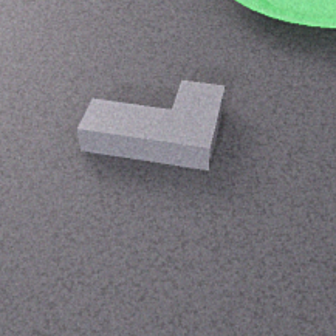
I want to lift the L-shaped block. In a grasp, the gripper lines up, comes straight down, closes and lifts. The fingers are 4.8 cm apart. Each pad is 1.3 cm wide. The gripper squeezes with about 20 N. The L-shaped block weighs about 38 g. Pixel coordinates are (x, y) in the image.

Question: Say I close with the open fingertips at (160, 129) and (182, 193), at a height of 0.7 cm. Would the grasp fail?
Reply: Yes.
